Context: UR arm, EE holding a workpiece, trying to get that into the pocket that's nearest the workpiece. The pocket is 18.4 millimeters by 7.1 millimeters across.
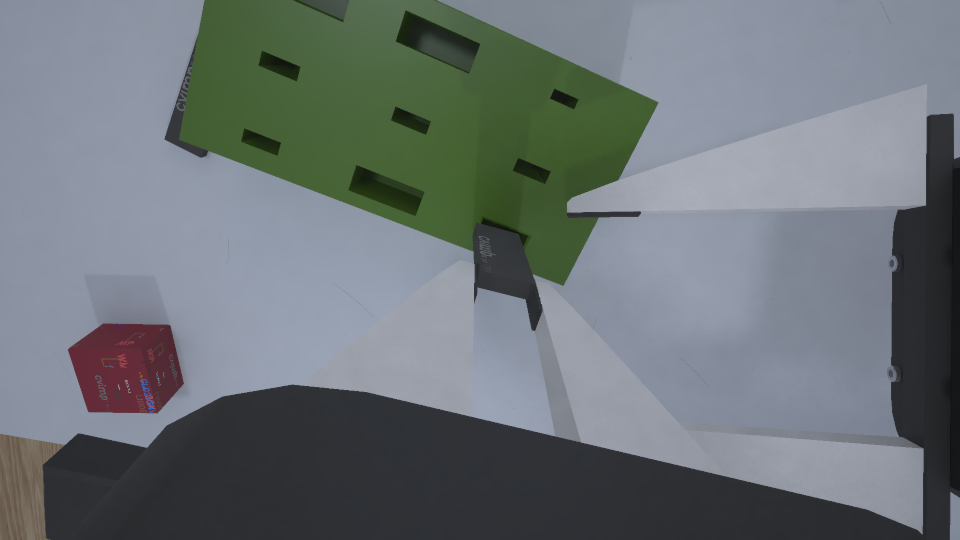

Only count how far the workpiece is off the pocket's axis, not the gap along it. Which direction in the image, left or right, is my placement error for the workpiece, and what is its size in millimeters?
Left, 2.5 mm
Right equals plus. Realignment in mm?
2.5 mm
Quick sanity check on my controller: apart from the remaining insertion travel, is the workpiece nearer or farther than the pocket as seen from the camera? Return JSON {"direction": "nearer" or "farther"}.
{"direction": "nearer"}
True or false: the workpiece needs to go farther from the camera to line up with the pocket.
True
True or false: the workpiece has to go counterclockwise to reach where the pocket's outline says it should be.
False.
